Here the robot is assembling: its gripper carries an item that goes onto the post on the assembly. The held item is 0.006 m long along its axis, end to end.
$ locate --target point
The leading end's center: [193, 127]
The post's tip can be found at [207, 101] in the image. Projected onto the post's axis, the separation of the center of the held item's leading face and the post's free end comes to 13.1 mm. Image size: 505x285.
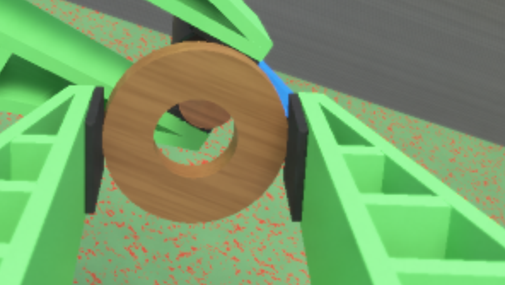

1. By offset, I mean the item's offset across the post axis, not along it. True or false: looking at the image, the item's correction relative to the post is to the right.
True

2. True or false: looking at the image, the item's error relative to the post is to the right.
False

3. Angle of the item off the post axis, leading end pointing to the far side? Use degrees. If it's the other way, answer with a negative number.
1

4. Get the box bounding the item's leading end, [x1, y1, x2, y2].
[102, 41, 282, 209]

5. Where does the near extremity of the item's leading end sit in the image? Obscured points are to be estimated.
[191, 41]

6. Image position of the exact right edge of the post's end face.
[237, 101]

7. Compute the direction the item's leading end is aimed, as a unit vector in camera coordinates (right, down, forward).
[-0.05, -0.28, 0.96]

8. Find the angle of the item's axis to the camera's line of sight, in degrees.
23

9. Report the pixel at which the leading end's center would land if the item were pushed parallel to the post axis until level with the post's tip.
[193, 100]

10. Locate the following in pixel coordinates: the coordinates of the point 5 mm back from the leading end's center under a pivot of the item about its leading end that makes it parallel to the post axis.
[193, 138]
